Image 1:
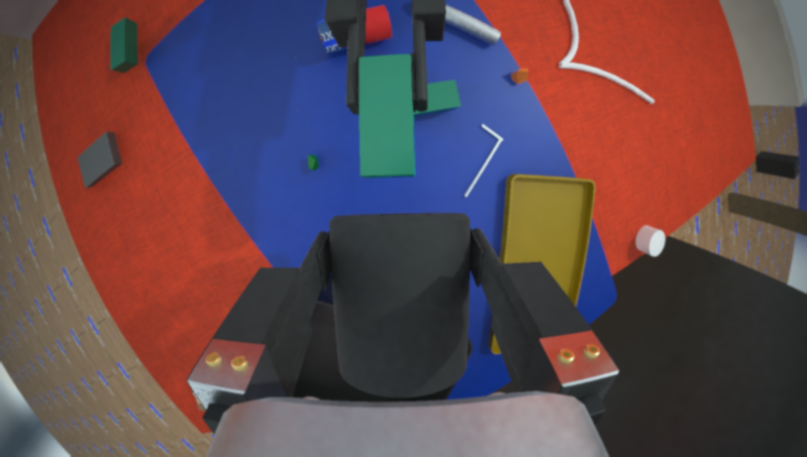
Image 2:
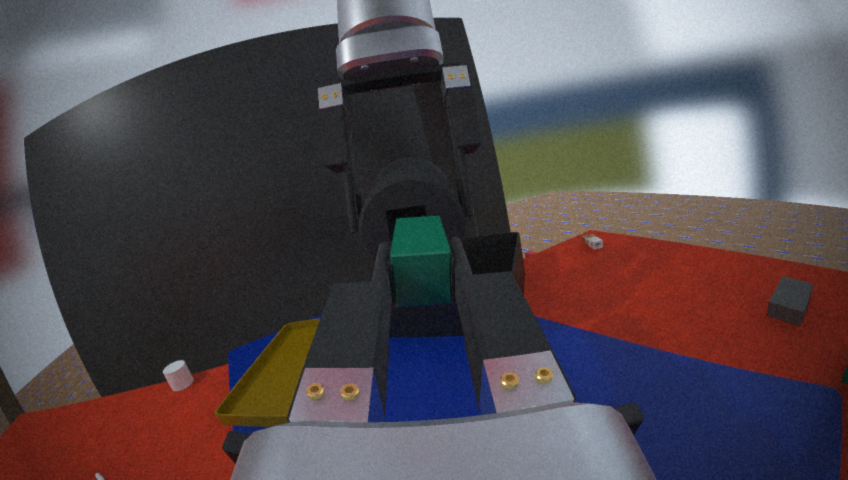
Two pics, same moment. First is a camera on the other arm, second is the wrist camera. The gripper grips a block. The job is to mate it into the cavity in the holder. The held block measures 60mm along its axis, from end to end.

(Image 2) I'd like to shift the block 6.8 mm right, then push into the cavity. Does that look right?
Not yet. That move goes the wrong way. Swing the block's tail end 4° to the far side, pivoting on its tip. Turn it 4° counterclockwise, as seen from its tail end. Move the block 6.8 mm left. Then push it straight in.
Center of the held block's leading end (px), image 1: [389, 177]
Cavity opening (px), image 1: [404, 214]
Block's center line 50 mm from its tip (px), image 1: [387, 80]
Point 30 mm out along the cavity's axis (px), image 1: [403, 154]
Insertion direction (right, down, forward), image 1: [0.02, 1.00, 0.06]
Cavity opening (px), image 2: [407, 226]
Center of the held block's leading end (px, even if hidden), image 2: [419, 236]
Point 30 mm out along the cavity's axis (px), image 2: [407, 245]
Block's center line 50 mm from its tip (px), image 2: [421, 271]
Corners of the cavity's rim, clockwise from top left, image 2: [384, 210], [425, 204], [430, 242], [391, 247]
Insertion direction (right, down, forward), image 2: [-0.04, -0.39, 0.92]
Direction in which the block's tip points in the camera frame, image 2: [-0.03, -0.32, 0.95]
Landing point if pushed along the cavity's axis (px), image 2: [418, 225]
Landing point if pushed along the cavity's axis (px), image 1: [390, 214]
